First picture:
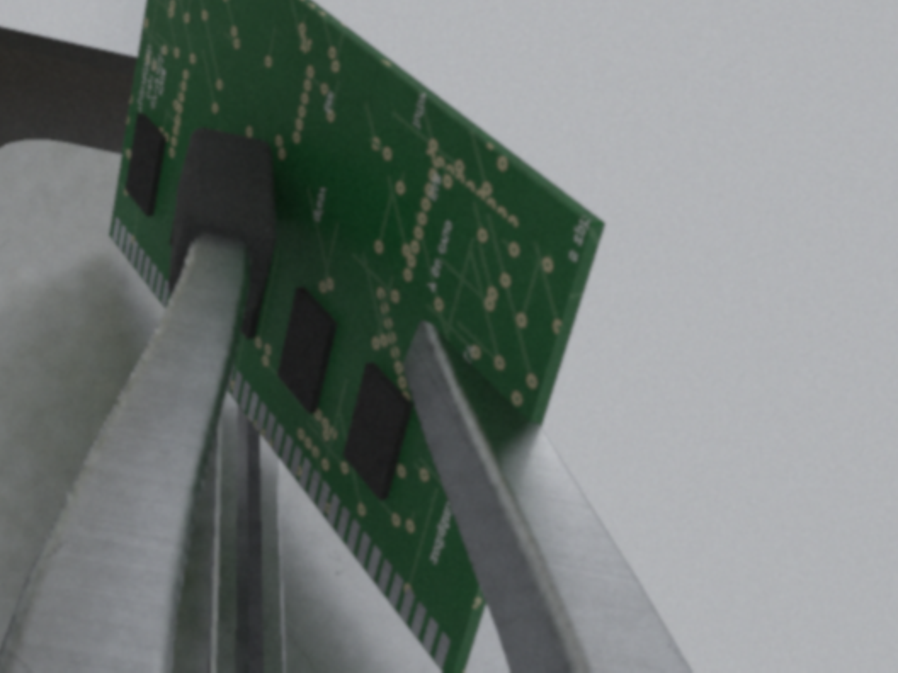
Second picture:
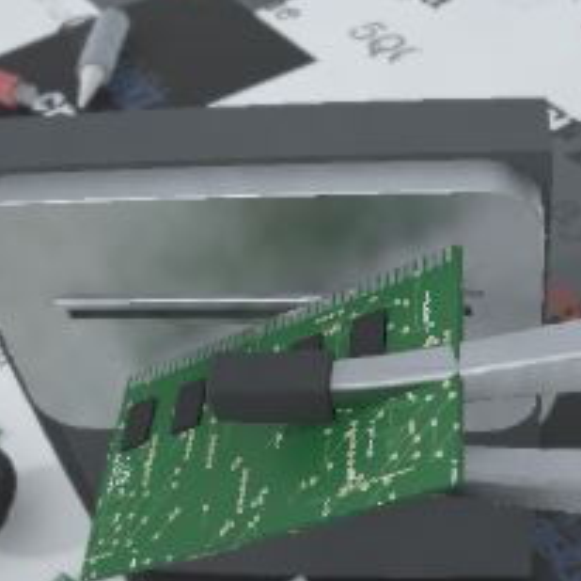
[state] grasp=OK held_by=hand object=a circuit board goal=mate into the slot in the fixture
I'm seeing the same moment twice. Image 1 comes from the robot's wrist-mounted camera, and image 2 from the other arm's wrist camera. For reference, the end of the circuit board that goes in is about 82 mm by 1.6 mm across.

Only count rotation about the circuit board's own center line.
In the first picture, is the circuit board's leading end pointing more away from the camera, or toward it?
Away
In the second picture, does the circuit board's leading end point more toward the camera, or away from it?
Away
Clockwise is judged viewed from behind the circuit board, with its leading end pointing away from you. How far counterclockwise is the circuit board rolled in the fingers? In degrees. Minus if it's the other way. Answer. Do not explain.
+28
